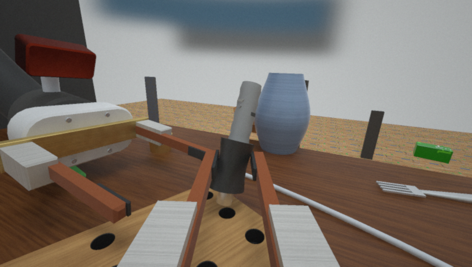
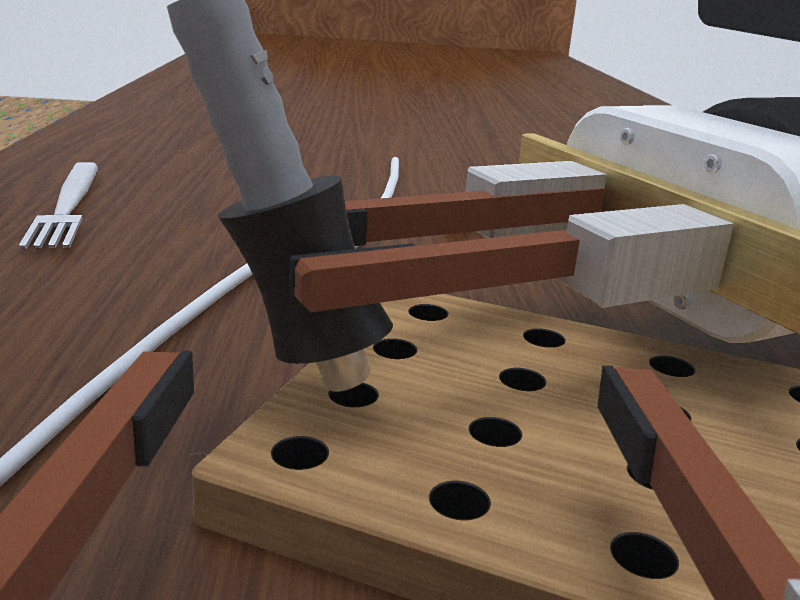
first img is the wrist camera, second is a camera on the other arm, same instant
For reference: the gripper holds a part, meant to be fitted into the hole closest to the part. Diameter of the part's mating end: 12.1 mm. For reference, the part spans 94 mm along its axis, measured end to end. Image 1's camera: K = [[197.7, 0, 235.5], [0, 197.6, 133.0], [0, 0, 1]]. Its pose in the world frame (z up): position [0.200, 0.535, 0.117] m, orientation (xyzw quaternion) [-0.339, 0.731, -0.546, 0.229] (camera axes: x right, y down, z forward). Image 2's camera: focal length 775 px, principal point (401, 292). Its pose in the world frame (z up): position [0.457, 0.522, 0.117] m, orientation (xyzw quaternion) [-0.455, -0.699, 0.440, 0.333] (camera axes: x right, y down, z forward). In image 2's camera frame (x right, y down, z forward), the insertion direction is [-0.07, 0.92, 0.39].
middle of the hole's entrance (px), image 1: (227, 212)
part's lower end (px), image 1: (223, 203)
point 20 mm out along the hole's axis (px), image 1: (227, 190)
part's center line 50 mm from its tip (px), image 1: (238, 139)
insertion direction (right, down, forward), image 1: [-0.03, 0.95, 0.30]
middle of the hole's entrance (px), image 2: (353, 394)
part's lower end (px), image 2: (348, 378)
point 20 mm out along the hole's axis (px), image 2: (356, 324)
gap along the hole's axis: 6.6 mm
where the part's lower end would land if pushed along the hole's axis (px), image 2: (347, 401)
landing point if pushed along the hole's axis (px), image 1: (223, 210)
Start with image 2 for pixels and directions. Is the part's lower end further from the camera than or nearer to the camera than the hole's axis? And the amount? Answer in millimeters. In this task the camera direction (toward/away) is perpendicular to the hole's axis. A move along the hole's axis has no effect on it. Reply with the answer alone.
nearer, 3.9 mm
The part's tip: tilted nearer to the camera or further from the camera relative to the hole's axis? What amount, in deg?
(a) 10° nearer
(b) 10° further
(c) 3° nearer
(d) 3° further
c
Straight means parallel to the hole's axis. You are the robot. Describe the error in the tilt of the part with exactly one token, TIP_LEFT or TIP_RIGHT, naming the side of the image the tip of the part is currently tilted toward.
TIP_RIGHT
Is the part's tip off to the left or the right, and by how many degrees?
The right, 21°
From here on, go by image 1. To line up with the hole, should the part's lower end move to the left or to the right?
right
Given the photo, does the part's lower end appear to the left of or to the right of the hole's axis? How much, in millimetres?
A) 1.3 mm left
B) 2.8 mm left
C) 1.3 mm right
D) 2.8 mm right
B
